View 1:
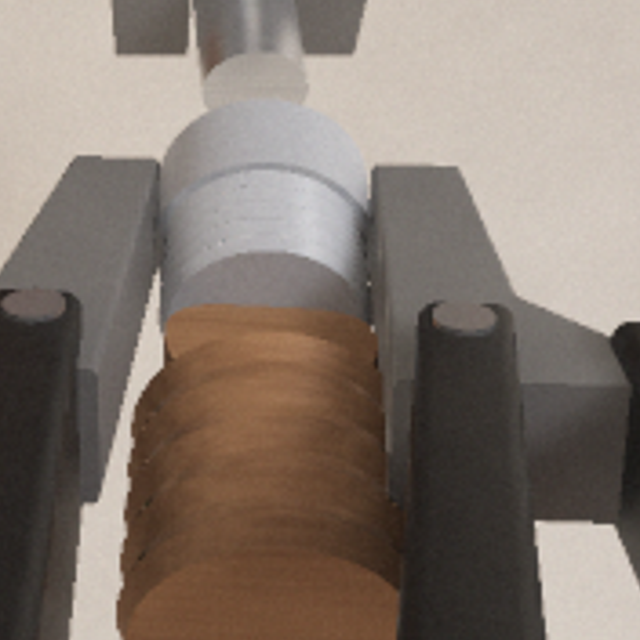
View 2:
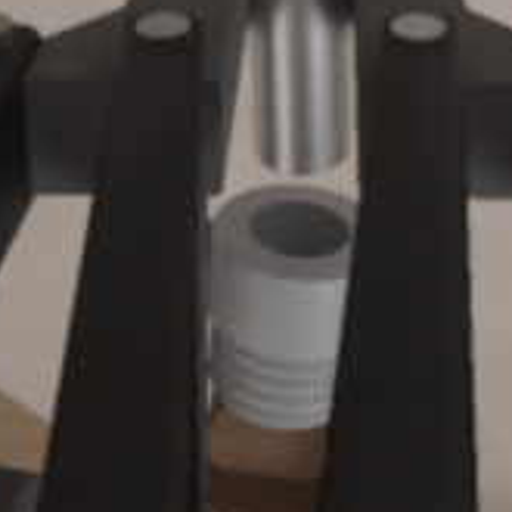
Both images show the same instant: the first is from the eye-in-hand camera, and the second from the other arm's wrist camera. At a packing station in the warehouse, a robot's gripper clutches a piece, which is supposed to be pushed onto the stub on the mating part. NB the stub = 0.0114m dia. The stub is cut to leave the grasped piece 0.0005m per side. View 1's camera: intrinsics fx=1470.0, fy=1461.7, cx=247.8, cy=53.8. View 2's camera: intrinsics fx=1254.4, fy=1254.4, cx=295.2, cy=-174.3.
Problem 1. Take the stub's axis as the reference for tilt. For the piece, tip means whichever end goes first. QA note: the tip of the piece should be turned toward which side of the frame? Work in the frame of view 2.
Left
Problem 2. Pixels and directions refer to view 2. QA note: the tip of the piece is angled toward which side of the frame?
Right
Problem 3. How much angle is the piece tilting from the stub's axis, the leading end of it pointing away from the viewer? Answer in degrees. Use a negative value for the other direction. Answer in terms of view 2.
11
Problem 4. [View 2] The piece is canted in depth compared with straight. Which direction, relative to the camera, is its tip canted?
Away from the camera
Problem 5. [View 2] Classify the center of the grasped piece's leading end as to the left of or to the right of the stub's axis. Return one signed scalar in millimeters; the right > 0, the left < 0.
-0.4
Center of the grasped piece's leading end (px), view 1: (262, 183)
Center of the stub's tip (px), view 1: (255, 90)
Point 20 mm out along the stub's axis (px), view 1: (275, 237)
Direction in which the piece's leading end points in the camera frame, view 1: [0.00, -0.54, 0.84]
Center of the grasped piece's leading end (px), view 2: (299, 228)
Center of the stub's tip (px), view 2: (302, 143)
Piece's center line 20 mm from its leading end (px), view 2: (284, 373)
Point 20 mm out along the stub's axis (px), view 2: (304, 276)
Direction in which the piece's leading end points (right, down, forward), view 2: [0.09, -0.97, -0.24]
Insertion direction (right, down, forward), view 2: [-0.01, -0.91, -0.41]
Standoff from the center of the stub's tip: 12.8 mm
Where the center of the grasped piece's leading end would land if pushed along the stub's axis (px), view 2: (298, 141)
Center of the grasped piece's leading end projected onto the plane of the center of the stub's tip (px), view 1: (250, 92)
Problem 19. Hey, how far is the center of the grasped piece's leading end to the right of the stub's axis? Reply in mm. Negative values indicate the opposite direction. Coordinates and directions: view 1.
-0.5
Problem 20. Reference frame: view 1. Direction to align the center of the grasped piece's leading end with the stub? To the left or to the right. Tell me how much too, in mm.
0.5 mm right
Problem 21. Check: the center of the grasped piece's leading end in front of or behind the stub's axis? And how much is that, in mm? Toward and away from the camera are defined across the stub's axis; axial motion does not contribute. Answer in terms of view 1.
0.2 mm behind
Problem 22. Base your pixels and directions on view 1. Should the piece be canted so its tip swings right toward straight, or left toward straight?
Left
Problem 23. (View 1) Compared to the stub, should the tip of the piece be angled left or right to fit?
Left.
